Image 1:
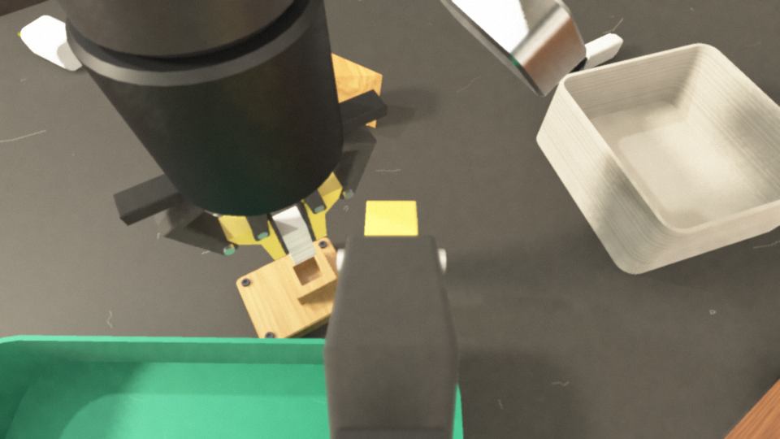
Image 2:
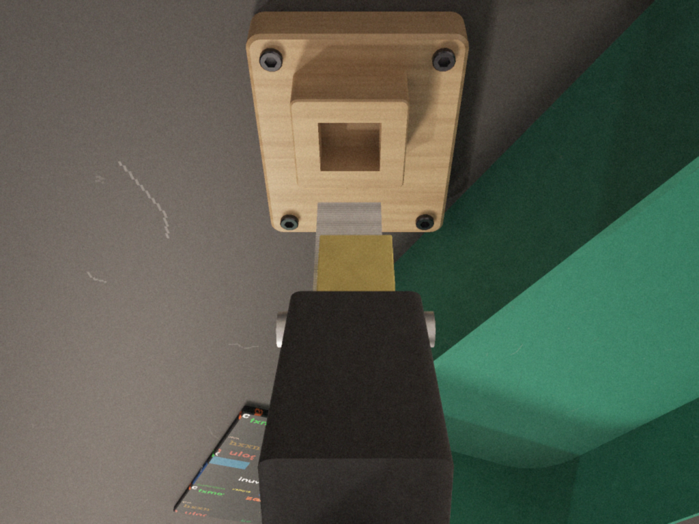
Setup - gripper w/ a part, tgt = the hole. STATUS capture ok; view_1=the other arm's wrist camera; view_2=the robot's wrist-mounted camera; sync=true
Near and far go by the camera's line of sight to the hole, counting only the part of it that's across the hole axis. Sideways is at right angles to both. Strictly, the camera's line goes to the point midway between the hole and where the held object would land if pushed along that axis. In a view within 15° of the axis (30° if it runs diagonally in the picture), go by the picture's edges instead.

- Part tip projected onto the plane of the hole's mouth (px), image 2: (350, 145)

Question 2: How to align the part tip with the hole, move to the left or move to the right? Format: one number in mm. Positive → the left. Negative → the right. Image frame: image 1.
0.8

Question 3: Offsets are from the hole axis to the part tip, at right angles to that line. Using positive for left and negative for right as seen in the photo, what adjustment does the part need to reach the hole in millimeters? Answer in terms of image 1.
+0.8 mm
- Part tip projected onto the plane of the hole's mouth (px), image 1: (309, 270)
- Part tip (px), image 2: (349, 224)
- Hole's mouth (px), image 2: (349, 147)
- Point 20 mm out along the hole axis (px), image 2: (349, 209)
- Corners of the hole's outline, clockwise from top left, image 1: (292, 266), (314, 256), (324, 274), (302, 286)
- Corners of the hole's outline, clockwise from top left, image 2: (317, 122), (381, 122), (379, 171), (320, 171)
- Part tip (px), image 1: (301, 250)
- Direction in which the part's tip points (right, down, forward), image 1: [0.01, 0.50, 0.87]
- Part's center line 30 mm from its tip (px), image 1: (289, 222)

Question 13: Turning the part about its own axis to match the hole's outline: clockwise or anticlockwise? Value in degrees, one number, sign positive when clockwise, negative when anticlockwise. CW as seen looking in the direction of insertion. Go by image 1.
0
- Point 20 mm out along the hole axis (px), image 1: (301, 255)
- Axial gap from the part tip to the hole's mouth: 25.2 mm

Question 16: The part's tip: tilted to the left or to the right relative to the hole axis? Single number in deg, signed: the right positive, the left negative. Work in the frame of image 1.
0

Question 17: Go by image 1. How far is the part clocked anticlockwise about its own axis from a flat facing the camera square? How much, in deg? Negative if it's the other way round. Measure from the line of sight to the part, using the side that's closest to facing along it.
5
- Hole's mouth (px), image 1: (308, 270)

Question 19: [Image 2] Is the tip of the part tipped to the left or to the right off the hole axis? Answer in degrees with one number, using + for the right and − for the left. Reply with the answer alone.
0
